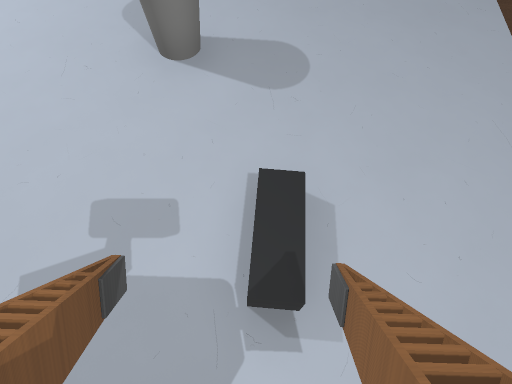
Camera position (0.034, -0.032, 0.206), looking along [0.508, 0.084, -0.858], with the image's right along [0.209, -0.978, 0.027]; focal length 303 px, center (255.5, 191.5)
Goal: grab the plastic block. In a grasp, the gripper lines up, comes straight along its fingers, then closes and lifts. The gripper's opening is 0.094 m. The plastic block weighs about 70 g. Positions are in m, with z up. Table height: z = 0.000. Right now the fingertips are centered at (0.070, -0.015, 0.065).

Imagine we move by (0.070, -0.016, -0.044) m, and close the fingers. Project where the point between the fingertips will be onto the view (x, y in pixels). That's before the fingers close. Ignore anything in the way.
(279, 200)

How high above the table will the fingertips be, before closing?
0.021 m

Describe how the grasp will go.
It's held firmly, and lifts cleanly.
